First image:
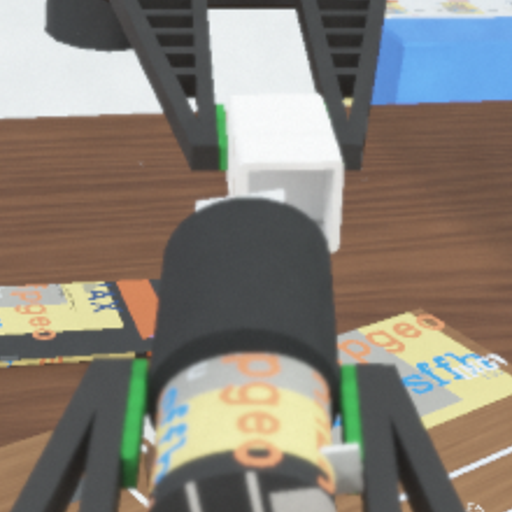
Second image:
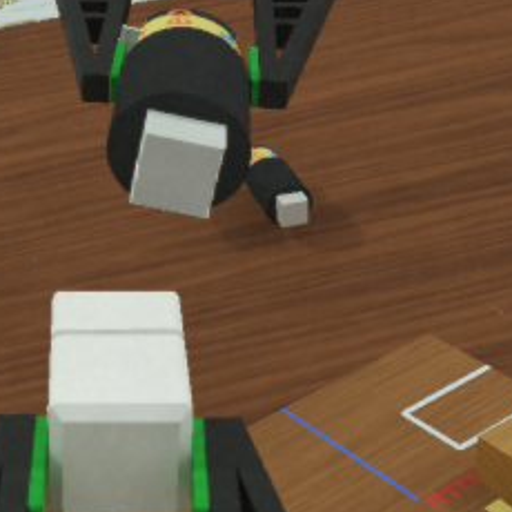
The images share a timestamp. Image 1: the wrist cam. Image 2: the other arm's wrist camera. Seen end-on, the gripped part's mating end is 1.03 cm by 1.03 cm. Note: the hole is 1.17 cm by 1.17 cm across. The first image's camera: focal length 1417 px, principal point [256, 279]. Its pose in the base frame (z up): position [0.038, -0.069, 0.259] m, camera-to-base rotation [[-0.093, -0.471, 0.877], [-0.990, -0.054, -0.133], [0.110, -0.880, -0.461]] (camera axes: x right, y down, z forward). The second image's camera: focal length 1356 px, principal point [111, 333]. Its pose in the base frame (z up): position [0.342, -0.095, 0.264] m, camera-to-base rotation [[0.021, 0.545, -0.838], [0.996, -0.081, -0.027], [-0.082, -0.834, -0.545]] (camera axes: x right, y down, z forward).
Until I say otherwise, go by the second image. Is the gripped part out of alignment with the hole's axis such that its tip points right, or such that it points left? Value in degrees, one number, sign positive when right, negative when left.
-5

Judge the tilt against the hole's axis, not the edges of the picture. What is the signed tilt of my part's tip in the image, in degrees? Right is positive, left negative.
-5°

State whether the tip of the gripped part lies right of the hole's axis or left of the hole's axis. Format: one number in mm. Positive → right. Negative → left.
+9.1

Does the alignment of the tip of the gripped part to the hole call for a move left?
Yes

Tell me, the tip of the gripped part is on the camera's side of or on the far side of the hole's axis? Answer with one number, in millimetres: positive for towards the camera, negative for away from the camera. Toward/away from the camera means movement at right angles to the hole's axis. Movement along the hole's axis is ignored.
+9.2

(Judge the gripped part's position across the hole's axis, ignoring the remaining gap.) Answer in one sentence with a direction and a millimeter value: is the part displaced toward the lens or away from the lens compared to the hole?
It is displaced 9.2 mm toward the lens.

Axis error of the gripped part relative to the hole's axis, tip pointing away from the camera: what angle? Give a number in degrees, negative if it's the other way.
-1

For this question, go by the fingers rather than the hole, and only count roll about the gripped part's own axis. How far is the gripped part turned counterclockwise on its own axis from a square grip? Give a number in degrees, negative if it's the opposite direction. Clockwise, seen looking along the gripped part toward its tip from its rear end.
+10

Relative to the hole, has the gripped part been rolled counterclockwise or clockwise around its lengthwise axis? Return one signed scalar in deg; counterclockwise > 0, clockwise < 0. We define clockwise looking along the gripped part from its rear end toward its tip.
+10
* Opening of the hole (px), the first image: [290, 208]
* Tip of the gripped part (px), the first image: [247, 231]
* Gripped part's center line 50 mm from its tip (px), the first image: [240, 505]
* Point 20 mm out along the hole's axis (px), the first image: [307, 283]
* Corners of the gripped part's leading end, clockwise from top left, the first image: [199, 200], [282, 189], [294, 261], [213, 272]
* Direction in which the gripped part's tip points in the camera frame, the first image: [0.01, -0.51, 0.86]
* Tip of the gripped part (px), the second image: [176, 176]
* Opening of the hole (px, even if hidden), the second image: [115, 345]
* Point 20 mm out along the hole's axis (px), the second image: [112, 264]
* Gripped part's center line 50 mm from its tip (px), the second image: [187, 48]
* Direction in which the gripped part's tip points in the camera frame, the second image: [-0.08, 0.51, -0.86]
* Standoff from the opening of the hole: 24.7 mm
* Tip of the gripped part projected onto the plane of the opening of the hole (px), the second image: [189, 267]
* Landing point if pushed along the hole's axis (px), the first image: [232, 142]
